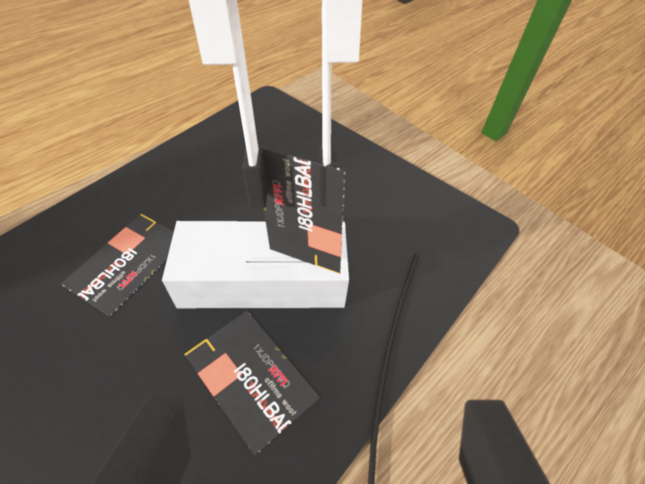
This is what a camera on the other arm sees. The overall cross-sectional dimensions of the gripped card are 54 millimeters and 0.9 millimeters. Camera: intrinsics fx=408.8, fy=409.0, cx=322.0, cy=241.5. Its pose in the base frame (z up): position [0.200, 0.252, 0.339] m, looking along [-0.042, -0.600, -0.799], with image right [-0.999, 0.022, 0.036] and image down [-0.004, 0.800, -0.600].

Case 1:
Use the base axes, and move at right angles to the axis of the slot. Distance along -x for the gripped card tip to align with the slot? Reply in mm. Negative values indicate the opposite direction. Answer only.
-14.2
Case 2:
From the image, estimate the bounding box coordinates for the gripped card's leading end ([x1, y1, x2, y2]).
[271, 249, 338, 274]
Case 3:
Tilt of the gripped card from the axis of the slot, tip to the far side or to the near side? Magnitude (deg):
near side, 5.9°
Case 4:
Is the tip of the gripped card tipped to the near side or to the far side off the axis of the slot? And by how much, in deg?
near side, 5.9°
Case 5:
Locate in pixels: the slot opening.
x=284, y=261
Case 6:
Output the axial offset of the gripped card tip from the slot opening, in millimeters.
9.8 mm
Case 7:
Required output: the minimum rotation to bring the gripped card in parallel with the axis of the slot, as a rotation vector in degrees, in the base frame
[-6, -2, 0]
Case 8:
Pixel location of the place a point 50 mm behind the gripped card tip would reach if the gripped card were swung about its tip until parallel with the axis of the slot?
x=304, y=213
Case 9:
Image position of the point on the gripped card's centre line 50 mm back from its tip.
x=300, y=207
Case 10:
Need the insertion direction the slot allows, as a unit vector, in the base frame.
[0.00, 0.00, -1.00]
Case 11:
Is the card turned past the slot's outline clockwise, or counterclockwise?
clockwise
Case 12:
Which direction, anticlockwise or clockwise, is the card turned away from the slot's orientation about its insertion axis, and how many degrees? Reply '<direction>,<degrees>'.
clockwise,26.1
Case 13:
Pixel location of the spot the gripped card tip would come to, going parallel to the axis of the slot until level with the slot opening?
x=304, y=269
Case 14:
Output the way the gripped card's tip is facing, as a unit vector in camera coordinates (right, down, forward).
[0.01, 0.68, 0.74]
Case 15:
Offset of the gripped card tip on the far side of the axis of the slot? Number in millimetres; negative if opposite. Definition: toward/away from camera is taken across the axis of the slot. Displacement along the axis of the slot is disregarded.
-6.9
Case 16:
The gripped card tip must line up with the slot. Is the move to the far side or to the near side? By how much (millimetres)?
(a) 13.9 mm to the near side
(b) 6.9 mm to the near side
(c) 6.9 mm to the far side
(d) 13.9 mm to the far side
c
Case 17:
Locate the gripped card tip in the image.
x=304, y=261
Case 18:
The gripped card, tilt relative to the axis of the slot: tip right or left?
right
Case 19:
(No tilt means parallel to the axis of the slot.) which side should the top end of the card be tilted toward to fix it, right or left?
right
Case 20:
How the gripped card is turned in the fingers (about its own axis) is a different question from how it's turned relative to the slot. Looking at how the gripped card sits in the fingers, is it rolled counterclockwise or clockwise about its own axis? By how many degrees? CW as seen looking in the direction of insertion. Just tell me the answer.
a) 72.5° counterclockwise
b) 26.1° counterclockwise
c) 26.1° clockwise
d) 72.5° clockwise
c
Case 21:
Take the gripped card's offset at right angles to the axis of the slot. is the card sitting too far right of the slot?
yes
